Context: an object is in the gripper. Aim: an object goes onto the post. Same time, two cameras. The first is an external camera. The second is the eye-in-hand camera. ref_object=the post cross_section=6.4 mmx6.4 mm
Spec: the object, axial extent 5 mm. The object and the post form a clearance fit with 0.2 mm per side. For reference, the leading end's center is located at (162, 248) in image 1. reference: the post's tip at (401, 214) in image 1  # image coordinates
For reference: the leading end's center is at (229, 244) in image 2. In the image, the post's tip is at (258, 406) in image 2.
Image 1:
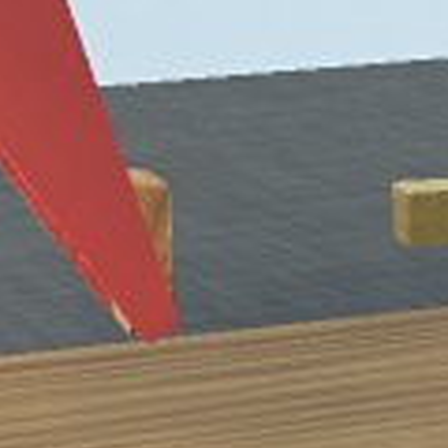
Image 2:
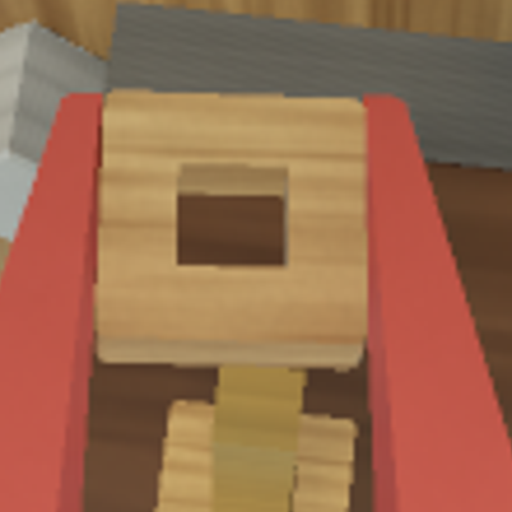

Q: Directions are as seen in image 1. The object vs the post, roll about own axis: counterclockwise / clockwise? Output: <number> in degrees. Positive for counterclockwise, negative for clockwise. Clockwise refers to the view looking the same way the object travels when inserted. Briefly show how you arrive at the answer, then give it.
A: Across its leading end, its midline runs from (158, 175) to (166, 321)
Matched to the post, that would run from (159, 176) to (165, 319)
So it's rolled about 6° counterclockwise
Answer: 6
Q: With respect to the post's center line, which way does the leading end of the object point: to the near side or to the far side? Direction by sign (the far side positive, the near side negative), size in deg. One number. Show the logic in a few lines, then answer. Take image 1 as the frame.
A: If it were straight, the object would be seen about 80° from end-on
It's seen about 83° from end-on
Its tail end leans 83 - 80 = 3° to the far side, so its leading end points to the near side
Answer: -3
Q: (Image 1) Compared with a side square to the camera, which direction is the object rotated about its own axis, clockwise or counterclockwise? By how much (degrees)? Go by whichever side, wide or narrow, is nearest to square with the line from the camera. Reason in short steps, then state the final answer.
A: Across its leading end, its midline runs from (158, 175) to (166, 321)
Square to the camera, that would run from (156, 174) to (168, 322)
So it's rolled about 8° clockwise
Answer: clockwise, 8 degrees
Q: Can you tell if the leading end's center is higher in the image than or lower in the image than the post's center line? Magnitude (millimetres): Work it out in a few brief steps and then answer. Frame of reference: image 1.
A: Leading end at (162, 248), post at (401, 214)
Gap along the axis ≈ 27.9 mm
Pushed straight on, it lands at (407, 229)
Its miss has a component of 15.0 px toward the bottom of the picture
Scale that way ≈ 8.63 px/mm
Offset = 15.0 / 8.63 = 1.7 mm
Answer: lower, 1.7 mm
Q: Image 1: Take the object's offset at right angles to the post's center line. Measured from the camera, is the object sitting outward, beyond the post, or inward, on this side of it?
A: Inward
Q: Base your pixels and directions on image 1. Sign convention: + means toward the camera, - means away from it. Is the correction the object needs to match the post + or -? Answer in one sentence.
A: The correction is -.
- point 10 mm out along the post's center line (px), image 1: (316, 221)
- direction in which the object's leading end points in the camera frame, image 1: [0.93, -0.07, 0.36]
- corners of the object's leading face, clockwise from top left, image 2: (104, 123), (356, 132), (359, 371), (94, 363)
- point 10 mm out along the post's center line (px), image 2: (260, 361)
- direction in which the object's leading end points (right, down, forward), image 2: [-0.06, 0.39, 0.92]
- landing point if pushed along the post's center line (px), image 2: (227, 387)
